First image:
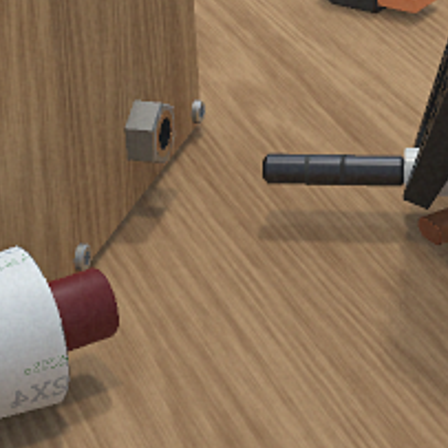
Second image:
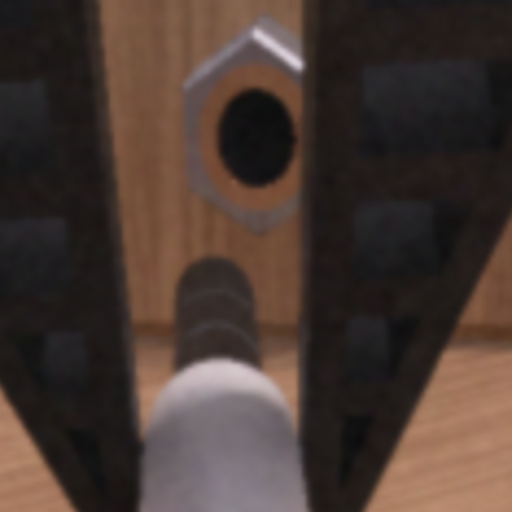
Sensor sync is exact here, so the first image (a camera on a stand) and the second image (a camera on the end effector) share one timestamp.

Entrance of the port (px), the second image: (256, 139)
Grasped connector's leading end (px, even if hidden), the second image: (214, 300)
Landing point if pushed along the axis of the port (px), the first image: (165, 158)
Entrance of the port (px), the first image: (164, 133)
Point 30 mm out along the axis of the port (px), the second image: (197, 242)
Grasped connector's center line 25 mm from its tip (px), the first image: (382, 170)
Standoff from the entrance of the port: 22.1 mm
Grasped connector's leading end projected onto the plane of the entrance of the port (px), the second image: (254, 220)
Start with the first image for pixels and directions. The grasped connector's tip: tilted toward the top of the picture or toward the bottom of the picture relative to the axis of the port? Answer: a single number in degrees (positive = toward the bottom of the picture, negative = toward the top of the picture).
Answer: 5
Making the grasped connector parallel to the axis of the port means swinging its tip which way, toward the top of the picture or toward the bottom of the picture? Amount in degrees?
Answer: Up, 5°
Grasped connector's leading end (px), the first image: (263, 168)
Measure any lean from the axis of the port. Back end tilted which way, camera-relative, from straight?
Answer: Away from the camera.
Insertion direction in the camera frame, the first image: [-0.96, -0.05, 0.29]
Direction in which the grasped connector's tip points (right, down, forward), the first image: [-0.99, 0.00, 0.12]
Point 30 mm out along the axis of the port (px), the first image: (299, 146)
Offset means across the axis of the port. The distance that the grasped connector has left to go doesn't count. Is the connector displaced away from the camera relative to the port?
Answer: Yes
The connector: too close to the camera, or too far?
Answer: Too far
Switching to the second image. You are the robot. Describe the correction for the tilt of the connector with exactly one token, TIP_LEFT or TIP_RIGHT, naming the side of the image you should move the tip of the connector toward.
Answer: TIP_RIGHT
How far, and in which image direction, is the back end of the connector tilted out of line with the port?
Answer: 10° to the right
